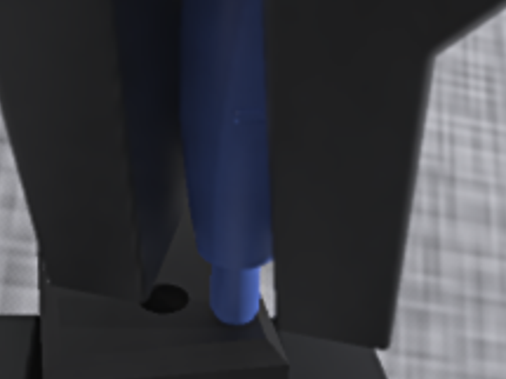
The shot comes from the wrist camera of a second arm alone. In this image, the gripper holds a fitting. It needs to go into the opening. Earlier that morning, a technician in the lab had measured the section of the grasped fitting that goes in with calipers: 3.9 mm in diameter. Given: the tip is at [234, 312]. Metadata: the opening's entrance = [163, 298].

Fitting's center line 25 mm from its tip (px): [244, 13]
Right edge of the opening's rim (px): [189, 298]

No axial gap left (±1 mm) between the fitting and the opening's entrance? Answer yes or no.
Yes
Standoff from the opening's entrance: 0 mm

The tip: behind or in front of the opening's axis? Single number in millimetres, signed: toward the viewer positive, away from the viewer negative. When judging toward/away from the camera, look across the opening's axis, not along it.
2

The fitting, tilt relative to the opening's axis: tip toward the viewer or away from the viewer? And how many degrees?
0 degrees
